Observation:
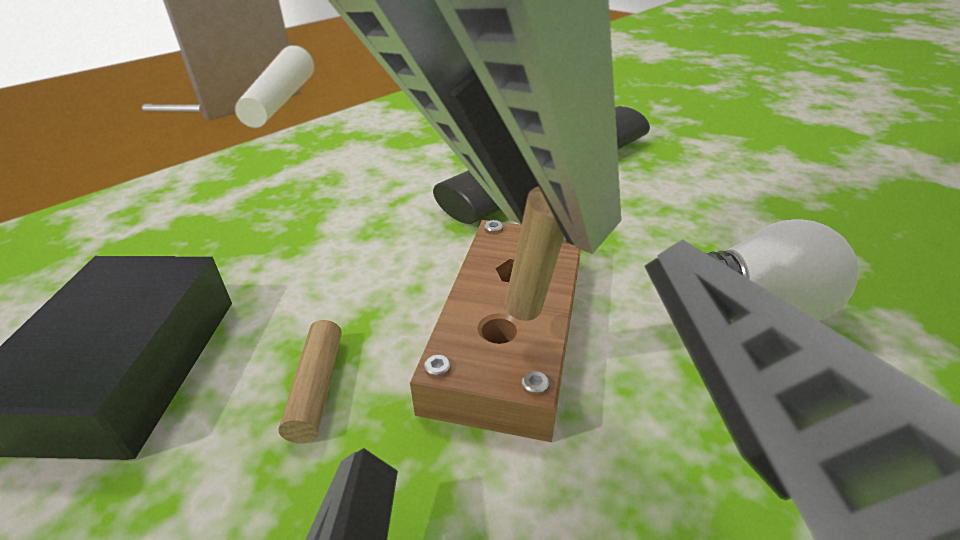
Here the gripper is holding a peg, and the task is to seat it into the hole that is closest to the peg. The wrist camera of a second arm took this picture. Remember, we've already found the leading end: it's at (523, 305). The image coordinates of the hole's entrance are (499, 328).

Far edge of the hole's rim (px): (499, 315)
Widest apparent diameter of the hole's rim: 36 px
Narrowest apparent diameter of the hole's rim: 25 px
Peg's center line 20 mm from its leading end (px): (537, 250)
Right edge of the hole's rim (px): (517, 328)
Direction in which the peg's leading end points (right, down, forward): [-0.09, 0.66, 0.75]
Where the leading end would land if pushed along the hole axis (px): (522, 339)
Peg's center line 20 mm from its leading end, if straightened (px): (526, 239)
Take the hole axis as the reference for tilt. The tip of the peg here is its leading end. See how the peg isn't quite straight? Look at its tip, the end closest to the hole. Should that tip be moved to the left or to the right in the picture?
Right
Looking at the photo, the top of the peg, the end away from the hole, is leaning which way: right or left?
right
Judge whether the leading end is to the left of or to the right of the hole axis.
Right
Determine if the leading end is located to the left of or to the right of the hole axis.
Right
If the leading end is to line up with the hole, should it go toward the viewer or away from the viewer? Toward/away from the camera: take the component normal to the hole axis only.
Away
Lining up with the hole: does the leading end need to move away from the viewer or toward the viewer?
Away
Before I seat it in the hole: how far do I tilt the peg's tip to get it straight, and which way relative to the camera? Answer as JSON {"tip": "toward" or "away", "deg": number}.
{"tip": "toward", "deg": 11}
